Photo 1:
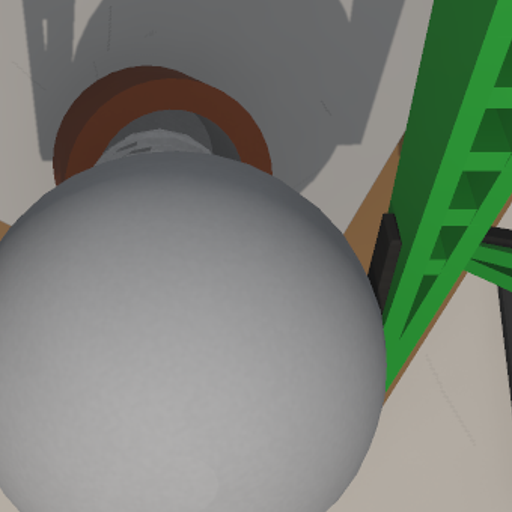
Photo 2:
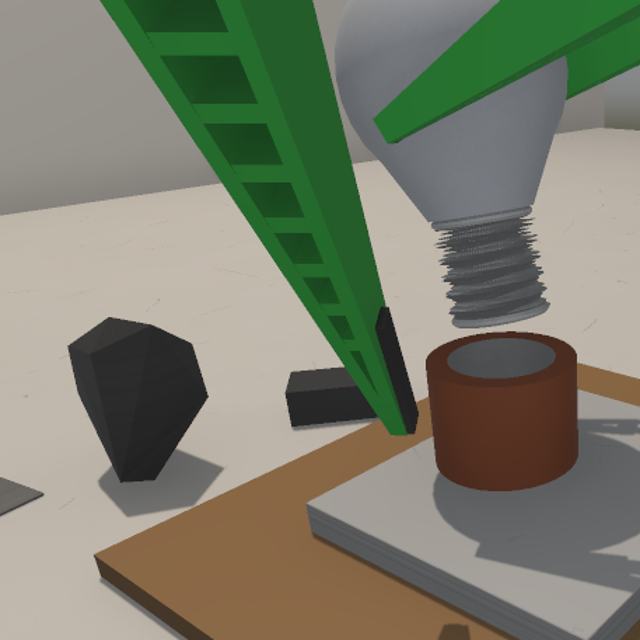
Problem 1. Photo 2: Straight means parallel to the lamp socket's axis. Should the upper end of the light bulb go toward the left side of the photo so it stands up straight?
No
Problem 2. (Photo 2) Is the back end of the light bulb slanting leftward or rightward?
It slants leftward.
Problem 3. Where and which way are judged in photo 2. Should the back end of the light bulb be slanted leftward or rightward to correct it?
It should be slanted rightward.
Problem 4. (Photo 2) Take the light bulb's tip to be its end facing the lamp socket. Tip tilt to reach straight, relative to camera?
10° away from the camera.
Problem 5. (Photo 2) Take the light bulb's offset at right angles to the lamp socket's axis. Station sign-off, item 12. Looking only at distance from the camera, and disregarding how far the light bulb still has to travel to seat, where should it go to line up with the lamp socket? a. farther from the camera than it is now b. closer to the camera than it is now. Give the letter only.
b
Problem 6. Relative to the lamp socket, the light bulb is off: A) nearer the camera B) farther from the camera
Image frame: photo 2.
B
